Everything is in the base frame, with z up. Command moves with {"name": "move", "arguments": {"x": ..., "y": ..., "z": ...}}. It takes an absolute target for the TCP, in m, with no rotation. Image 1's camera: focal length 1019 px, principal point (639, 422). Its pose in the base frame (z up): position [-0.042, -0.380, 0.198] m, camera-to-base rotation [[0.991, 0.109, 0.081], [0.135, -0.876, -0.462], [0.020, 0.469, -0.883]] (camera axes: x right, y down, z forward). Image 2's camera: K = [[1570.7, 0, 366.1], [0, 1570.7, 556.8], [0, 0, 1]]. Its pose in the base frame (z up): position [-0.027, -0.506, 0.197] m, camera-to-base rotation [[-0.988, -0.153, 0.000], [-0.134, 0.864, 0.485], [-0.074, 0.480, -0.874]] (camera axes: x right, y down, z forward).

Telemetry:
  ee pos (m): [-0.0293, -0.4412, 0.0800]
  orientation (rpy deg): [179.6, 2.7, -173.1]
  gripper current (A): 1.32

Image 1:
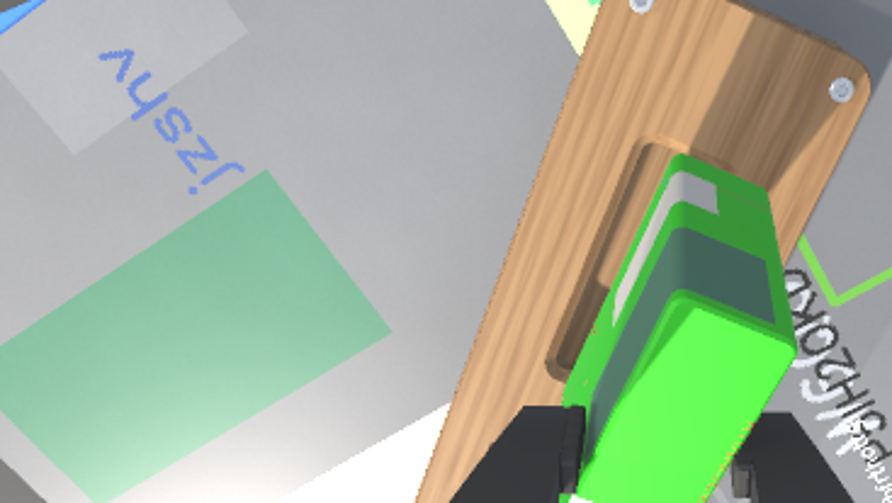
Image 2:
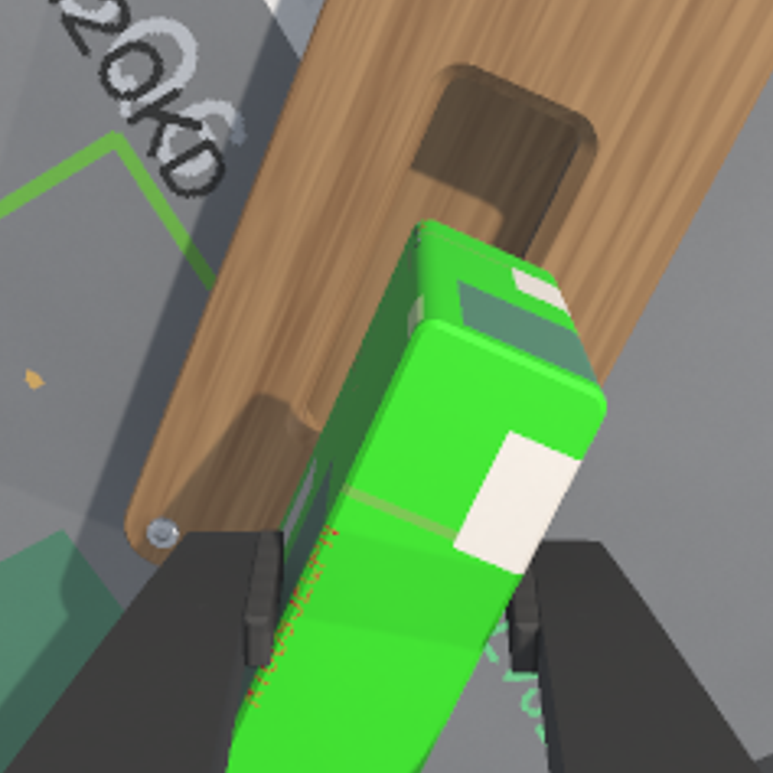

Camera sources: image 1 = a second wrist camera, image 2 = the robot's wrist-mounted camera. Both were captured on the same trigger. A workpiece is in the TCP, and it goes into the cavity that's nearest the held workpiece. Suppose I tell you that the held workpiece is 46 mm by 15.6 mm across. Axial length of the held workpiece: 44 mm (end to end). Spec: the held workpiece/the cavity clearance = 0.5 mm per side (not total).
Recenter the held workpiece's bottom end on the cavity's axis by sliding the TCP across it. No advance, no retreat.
{"name": "move", "arguments": {"x": -0.0310, "y": -0.4485, "z": 0.0800}}
